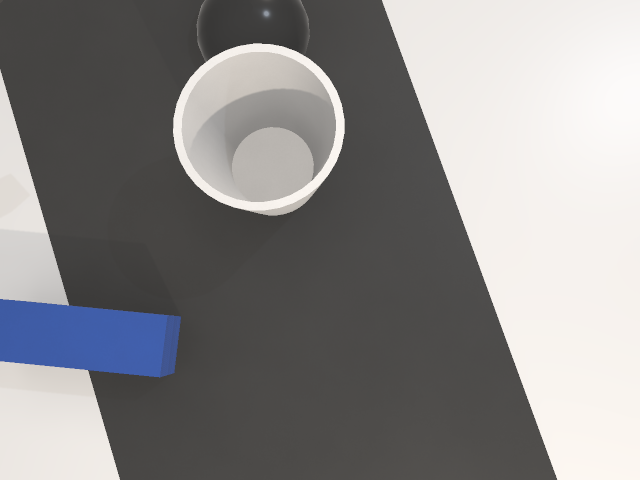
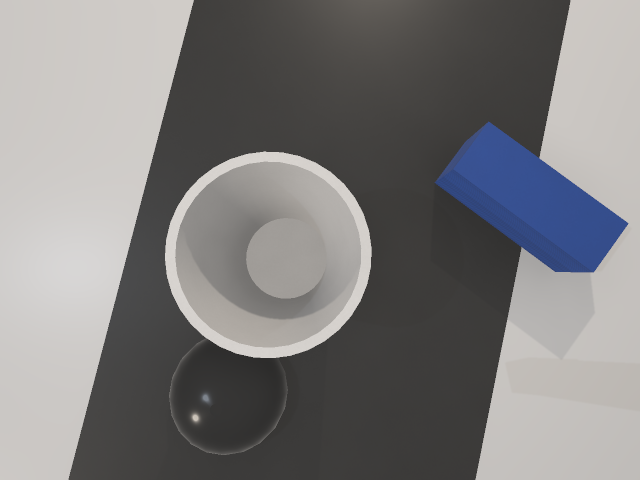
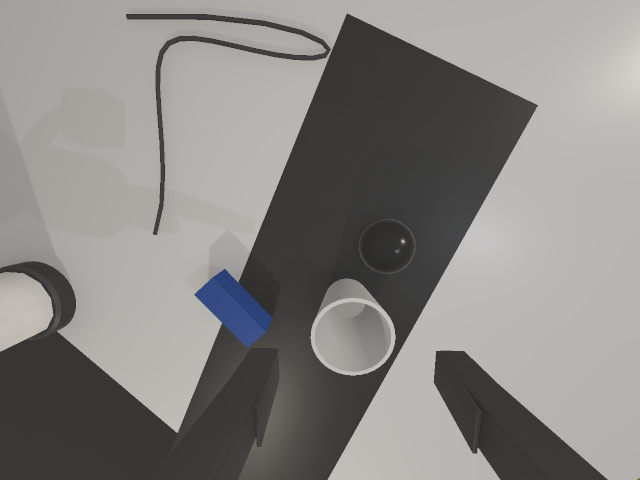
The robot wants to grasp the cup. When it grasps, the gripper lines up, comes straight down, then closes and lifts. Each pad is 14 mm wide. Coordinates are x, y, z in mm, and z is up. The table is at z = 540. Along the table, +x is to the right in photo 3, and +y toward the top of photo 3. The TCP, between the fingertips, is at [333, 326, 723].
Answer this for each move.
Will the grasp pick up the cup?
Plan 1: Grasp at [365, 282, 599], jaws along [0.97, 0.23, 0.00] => Yes.
